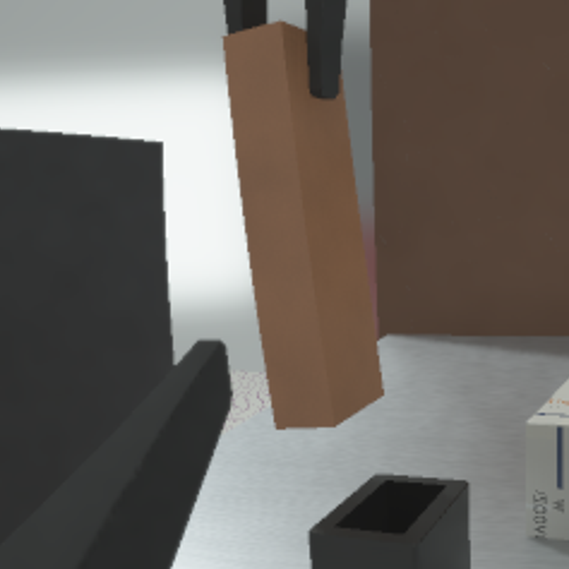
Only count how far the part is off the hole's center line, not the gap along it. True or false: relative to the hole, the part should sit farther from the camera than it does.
False

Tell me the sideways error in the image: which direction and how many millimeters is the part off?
Left, 17 mm

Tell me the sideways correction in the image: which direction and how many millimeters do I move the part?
Right, 17 mm

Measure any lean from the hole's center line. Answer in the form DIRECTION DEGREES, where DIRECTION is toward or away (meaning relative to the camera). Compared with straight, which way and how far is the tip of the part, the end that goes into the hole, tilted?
toward 2

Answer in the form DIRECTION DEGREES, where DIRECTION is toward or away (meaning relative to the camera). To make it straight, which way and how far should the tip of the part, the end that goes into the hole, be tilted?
away 2

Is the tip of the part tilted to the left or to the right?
The tip is tilted to the right.
